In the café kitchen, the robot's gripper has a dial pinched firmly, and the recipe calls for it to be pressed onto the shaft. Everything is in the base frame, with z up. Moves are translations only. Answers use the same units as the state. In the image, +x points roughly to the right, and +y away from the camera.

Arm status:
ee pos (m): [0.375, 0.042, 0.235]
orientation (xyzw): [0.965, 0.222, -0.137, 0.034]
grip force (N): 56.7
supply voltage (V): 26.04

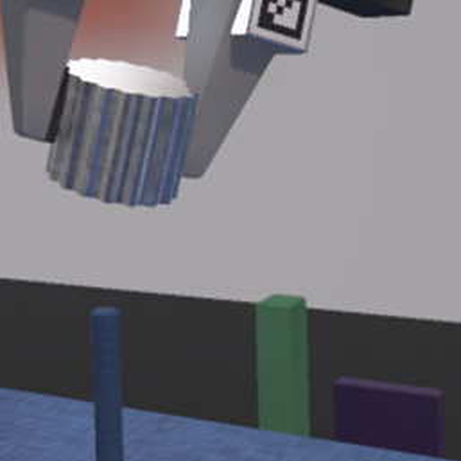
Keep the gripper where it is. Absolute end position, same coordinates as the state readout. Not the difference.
[0.375, 0.042, 0.235]
